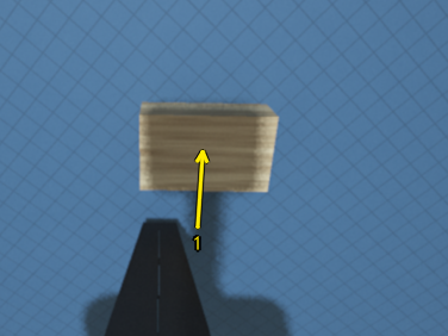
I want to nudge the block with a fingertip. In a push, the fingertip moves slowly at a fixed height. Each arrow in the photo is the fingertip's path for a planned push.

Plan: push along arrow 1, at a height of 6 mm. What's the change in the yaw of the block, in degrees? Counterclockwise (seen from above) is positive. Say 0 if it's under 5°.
0

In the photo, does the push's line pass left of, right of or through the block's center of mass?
Through it

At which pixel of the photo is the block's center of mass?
(203, 146)

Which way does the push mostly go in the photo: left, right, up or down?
up

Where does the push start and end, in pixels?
From (197, 227) to (202, 151)
